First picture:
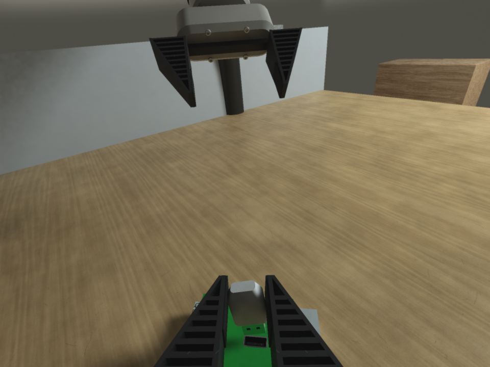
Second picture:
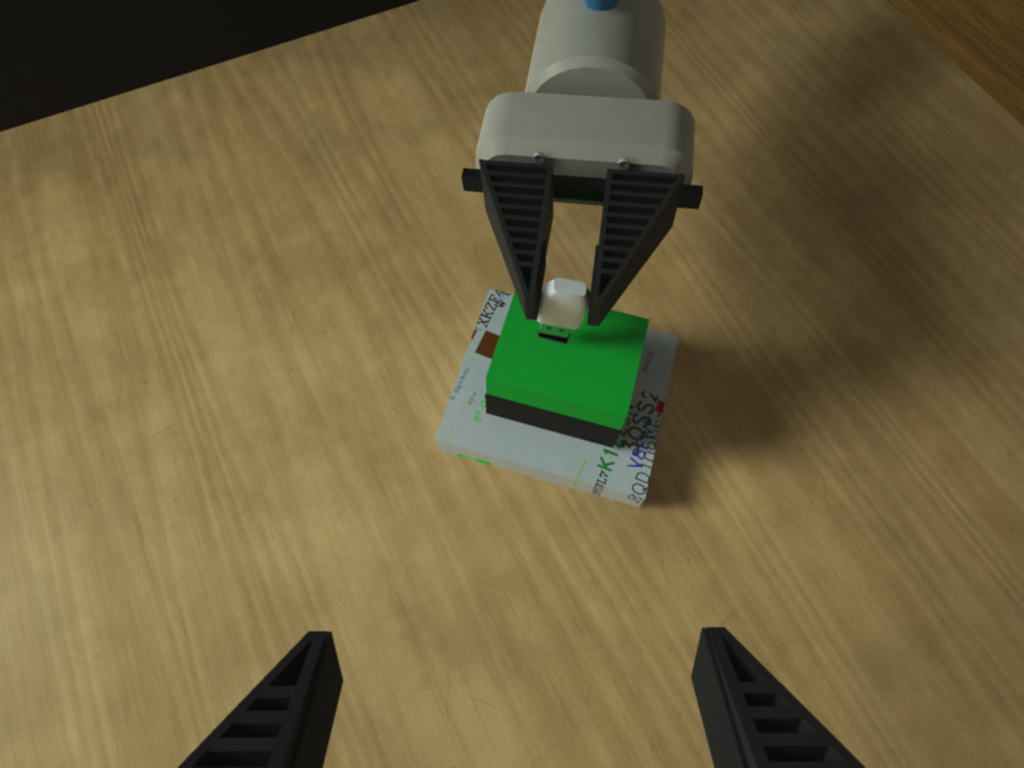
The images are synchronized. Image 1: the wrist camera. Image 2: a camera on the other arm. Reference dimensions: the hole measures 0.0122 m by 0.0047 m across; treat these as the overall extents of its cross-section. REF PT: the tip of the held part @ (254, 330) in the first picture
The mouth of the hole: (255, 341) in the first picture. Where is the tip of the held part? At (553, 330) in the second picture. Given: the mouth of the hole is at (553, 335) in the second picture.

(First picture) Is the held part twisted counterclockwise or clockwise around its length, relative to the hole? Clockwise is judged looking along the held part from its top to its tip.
Counterclockwise

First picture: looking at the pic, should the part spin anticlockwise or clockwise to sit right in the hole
clockwise

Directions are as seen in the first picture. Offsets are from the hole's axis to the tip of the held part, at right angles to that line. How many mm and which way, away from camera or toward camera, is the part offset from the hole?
2.0 mm away from the camera.

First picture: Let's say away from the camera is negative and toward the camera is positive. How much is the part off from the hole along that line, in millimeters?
-2.0 mm

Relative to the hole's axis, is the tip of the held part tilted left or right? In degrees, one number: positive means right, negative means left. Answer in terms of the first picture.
+5

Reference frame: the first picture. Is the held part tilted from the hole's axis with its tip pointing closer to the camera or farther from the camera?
Closer

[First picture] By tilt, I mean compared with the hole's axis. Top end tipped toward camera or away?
away

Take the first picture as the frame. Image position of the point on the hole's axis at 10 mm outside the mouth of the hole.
(254, 331)

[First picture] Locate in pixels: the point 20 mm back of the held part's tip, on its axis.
(248, 308)

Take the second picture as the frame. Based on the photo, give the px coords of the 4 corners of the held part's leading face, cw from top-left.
(540, 323), (568, 328), (567, 337), (538, 332)

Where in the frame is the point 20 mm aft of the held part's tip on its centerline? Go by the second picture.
(562, 308)

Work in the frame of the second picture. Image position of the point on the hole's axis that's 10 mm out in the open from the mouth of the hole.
(555, 323)

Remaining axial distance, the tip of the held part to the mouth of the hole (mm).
7.4 mm

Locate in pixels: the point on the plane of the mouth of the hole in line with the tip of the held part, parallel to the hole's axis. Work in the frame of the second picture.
(552, 339)

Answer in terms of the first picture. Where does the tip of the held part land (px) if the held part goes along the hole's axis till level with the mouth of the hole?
(255, 337)

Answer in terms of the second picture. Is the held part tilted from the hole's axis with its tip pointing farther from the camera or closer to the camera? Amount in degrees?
2° farther
